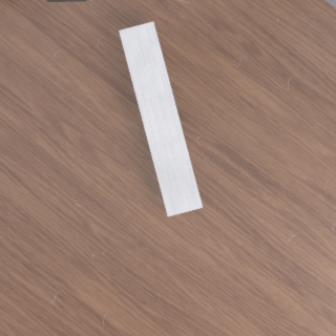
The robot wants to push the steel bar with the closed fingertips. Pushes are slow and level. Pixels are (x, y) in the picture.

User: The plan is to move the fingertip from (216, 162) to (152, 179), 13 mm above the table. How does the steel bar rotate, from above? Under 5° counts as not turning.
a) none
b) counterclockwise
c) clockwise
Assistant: c
